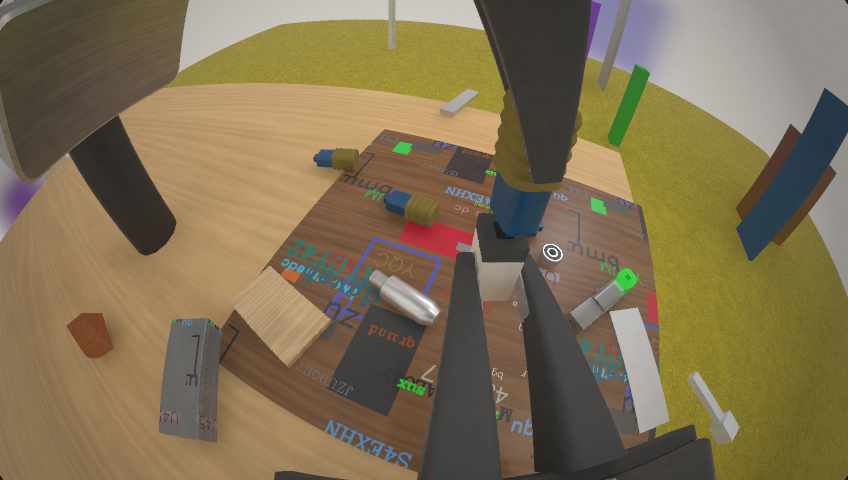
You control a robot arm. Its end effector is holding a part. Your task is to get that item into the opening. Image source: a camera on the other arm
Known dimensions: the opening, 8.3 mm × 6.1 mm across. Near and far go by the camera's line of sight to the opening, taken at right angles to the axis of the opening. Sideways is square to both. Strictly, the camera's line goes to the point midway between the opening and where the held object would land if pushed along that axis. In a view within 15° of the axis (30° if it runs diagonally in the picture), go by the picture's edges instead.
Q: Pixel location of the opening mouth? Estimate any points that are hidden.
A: (503, 230)

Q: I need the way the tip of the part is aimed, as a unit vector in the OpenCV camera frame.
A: [-0.04, 0.70, 0.71]

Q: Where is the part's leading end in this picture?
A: (509, 229)

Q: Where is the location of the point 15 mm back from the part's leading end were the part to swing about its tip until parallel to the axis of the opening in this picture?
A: (520, 193)

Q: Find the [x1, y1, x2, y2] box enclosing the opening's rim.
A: [492, 221, 514, 239]

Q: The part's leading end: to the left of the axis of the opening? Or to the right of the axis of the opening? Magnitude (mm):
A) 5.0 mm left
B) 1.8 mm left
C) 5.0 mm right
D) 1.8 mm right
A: D

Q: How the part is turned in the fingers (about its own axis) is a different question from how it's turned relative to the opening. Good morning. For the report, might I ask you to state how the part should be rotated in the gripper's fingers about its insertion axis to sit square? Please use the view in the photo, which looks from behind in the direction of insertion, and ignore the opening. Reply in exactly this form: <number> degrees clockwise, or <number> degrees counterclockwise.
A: 16 degrees clockwise

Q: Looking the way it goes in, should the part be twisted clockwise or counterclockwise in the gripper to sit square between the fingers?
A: It should be twisted clockwise in the gripper.

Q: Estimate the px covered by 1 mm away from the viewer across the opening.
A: 1.9

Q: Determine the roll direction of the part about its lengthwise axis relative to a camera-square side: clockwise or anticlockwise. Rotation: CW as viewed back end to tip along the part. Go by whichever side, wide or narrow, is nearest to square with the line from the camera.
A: anticlockwise

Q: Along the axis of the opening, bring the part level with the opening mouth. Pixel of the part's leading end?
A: (508, 231)

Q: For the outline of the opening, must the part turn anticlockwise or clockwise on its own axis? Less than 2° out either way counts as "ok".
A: clockwise

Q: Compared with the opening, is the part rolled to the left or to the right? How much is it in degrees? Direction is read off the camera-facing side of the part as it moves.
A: 9° right

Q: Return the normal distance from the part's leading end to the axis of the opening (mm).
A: 1.9
